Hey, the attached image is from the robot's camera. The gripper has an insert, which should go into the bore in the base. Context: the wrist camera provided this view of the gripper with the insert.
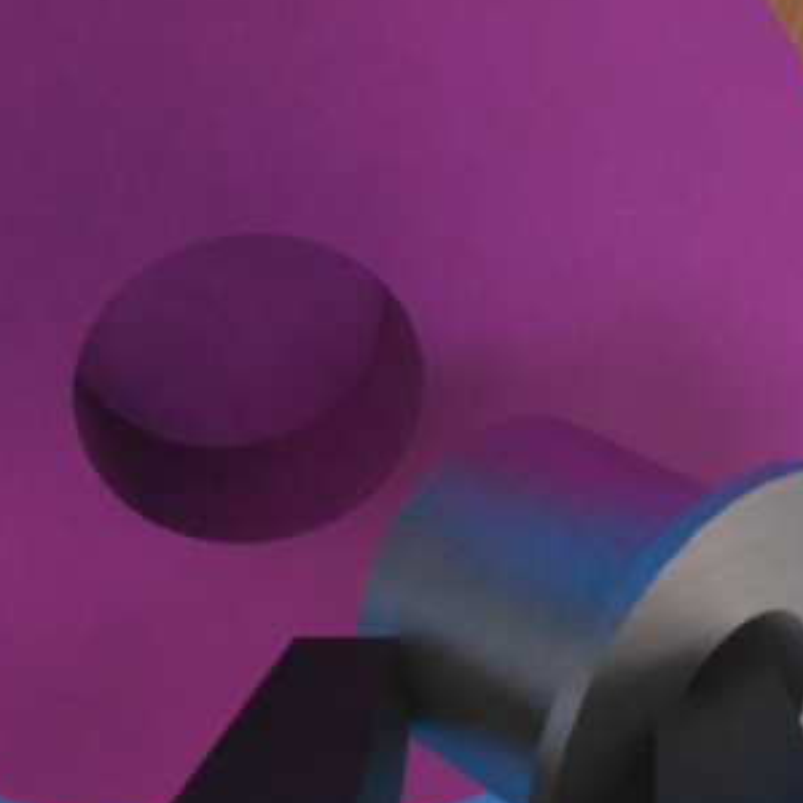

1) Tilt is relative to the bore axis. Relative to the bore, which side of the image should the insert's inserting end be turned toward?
Right

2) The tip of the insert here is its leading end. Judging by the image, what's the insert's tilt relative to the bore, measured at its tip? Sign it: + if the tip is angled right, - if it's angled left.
-27.1°

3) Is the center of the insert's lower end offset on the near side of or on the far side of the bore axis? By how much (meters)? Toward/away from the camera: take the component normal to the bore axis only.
0.0130 m to the far side

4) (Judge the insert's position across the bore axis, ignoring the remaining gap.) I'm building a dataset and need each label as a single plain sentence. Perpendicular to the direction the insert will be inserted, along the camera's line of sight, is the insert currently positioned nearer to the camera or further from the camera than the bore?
It is positioned further from the camera.

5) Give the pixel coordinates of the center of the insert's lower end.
(495, 580)

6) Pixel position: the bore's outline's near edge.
(188, 245)

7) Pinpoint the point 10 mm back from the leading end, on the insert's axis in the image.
(581, 630)

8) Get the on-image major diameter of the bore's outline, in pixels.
353

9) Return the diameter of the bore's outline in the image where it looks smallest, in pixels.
308

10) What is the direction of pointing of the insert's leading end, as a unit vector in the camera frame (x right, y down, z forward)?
[-0.73, -0.38, 0.57]

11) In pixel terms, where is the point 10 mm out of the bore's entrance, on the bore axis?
(273, 454)

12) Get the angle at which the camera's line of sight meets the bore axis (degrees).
28.4

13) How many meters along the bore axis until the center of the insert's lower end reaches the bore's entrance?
0.0195 m

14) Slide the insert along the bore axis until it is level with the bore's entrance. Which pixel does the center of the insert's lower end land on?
(439, 464)
